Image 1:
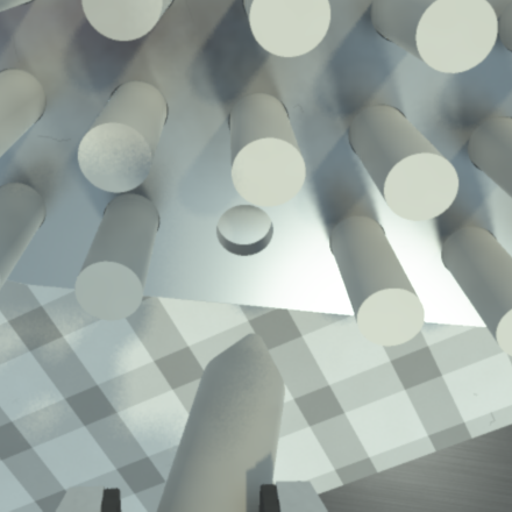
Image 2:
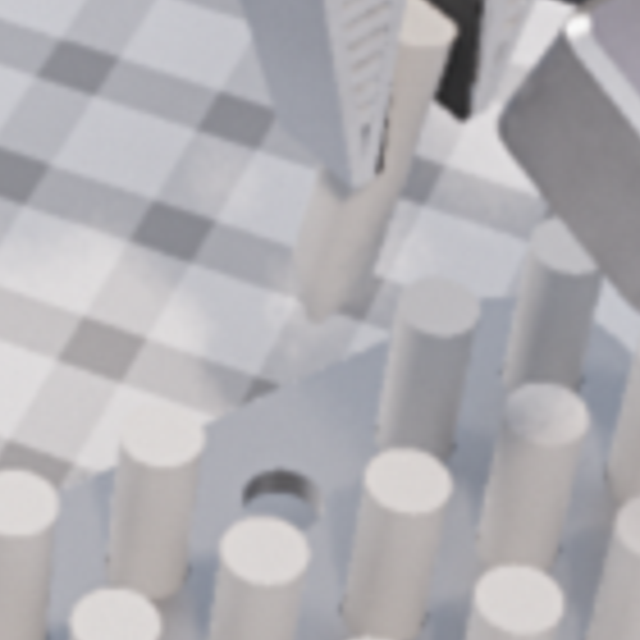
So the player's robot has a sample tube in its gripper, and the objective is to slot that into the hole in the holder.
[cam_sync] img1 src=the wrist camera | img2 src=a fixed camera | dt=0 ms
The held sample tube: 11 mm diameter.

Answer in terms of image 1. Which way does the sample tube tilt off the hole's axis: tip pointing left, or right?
right

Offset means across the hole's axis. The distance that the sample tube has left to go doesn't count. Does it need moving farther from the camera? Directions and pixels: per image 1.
Yes.

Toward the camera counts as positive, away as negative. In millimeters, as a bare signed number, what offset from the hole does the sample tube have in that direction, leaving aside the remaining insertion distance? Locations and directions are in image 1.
0.7
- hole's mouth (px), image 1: (244, 230)
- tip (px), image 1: (253, 341)
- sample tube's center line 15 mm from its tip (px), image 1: (236, 414)
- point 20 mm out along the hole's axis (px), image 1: (248, 283)
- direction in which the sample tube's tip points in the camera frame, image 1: [0.21, -0.33, 0.92]
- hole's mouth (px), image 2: (283, 500)
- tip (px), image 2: (314, 317)
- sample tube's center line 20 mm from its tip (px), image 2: (353, 198)
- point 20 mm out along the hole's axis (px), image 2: (298, 402)
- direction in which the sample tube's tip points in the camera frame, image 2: [-0.19, 0.77, 0.61]
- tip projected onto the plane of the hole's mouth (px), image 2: (286, 503)
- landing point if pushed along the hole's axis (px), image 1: (244, 227)

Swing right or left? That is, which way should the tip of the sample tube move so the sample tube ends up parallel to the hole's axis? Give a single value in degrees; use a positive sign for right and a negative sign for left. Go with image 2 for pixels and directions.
7

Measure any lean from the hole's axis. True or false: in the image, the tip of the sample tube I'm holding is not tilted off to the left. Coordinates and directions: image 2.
False

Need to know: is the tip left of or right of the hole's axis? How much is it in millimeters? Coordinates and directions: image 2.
0.5 mm right
